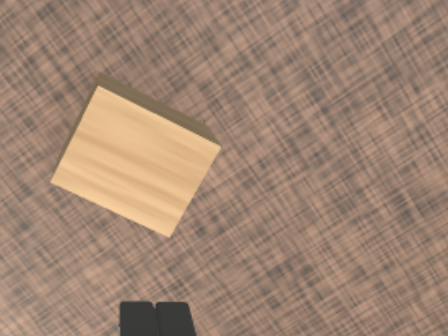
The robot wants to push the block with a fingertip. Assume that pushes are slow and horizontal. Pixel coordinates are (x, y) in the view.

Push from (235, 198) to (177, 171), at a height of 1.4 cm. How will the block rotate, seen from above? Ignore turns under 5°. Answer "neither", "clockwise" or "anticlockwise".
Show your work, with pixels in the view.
In the view, it goes mostly left.
The center of mass is at (133, 151).
The push's line passes through the center of mass.
Pushing left, through the center of mass, slides it with almost no turn.
Answer: neither
